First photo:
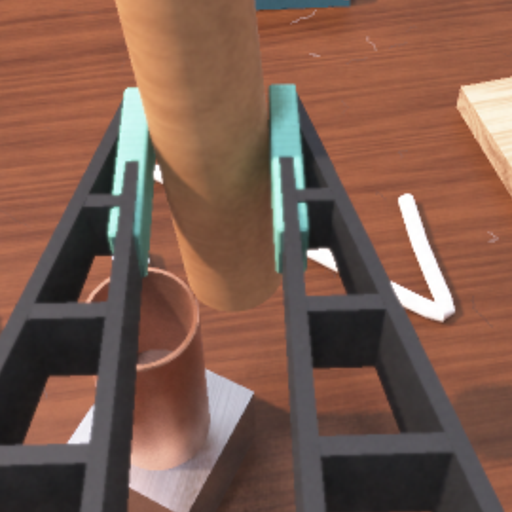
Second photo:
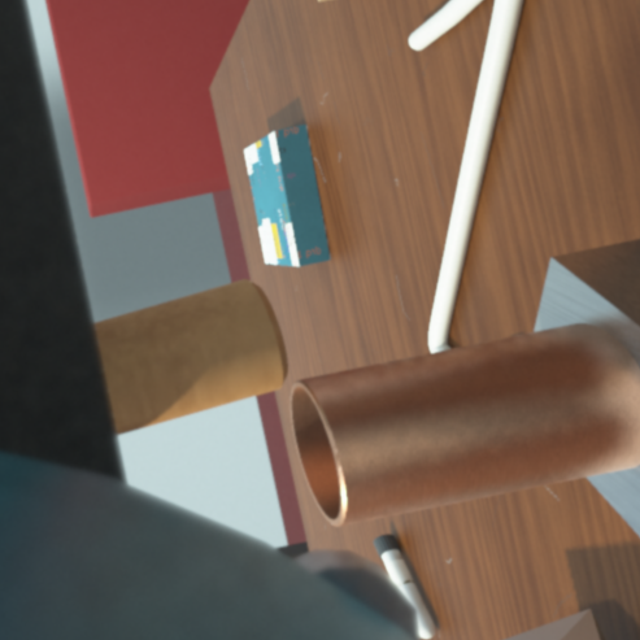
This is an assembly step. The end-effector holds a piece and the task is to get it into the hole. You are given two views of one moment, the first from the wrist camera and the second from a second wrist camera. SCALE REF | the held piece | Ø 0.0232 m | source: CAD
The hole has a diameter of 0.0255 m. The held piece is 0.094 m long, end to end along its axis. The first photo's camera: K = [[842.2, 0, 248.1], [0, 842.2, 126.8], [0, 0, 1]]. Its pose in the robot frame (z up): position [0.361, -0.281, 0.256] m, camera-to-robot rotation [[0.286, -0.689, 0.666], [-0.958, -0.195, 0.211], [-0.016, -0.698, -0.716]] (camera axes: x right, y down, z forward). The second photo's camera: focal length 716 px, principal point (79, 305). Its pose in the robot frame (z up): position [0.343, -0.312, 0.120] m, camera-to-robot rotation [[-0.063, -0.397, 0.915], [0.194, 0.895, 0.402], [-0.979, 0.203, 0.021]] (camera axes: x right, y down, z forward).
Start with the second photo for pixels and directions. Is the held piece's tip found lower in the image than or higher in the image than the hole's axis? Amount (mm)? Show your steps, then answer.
Tip at (269, 331), hole at (314, 452)
Gap along the axis ≈ 2.1 mm
Pushed straight in, it lands at (279, 329)
Its miss has a component of 127.2 px up in the image
Scale that way ≈ 5.15 px/mm
Offset = 127.2 / 5.15 = 24.7 mm
Answer: Higher, 24.7 mm

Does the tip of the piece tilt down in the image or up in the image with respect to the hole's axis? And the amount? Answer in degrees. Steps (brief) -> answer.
Tip at (269, 331)
30 mm back along its center line: (126, 372)
If it were straight, that would be at (123, 361)
The difference has a component of 11.5 px down in the image
At about 4.92 px/mm, that's 11.5 / 4.92 = 2.3 mm
Its rear end leans asin(2.3 / 30) = 4° that way, so its tip points up in the image
Answer: Up, 4°

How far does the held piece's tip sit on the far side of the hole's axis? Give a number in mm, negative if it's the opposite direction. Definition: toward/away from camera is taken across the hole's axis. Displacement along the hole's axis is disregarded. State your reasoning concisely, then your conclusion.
The second photo: tip at (269, 331), hole at (314, 452)
The first photo: tip at (236, 273), hole at (139, 315)
Let g be the gap along the axis, d the offset away from the second photo's camera, and s the offset downward in the second photo
s ≈ -24.7 mm
In the second photo it looks 2.3 mm out along the axis: 0.97 g + 0.24 d + 0.02 s = 2.3
In the first photo it looks 4.5 mm out along the axis: 0.54 g + 0.84 d - 0.03 s = 4.5
Solving: g = 2.1 mm, d = 3.1 mm
Answer: 3.1

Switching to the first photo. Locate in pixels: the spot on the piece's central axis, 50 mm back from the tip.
(210, 131)

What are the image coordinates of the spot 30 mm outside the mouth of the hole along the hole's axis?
(123, 238)

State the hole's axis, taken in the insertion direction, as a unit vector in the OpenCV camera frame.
[0.02, 0.70, 0.72]

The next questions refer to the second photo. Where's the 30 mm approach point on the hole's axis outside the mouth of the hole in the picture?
(161, 482)

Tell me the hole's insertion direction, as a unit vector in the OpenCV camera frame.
[0.98, -0.20, -0.02]

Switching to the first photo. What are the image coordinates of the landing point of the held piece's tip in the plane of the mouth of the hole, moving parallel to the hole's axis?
(236, 278)
